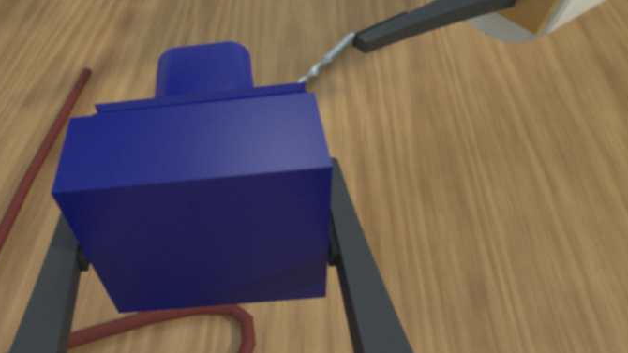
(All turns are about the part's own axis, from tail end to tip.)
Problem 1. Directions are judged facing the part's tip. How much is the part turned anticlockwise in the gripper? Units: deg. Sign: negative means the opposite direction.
-7.1
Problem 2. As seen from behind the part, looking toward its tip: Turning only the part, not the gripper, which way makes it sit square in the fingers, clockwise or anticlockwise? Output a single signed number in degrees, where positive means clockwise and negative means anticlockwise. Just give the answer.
7.1
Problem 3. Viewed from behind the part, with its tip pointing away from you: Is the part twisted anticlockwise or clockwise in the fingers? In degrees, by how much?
Anticlockwise, 7.1°
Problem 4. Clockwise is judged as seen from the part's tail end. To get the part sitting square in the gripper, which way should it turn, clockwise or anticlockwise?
Clockwise
